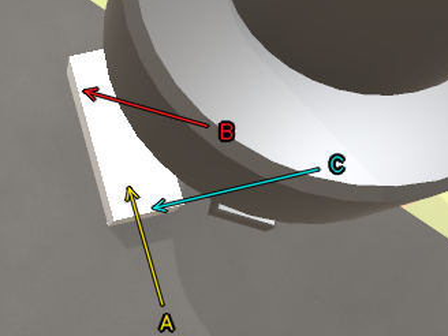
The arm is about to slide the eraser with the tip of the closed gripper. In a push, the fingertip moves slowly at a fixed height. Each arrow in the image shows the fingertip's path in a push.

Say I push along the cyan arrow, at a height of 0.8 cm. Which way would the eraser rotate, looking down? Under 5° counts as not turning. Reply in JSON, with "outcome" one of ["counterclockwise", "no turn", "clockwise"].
{"outcome": "clockwise"}
